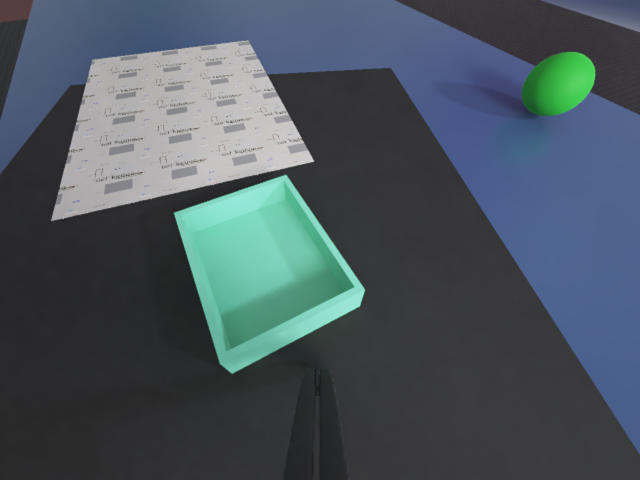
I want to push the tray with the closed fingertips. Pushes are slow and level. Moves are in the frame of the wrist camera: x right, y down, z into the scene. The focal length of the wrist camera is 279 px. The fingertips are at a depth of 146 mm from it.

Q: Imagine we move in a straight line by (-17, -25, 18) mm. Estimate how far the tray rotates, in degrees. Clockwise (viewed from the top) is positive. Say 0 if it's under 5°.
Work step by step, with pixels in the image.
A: The push goes from (317, 372) to (289, 316).
In the image, it goes mostly up.
The center of mass is at (264, 261).
The push's line passes through the center of mass.
Pushing up, through the center of mass, slides it with almost no turn.
Answer: 0

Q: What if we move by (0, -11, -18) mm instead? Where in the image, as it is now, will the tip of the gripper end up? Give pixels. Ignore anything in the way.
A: (317, 366)
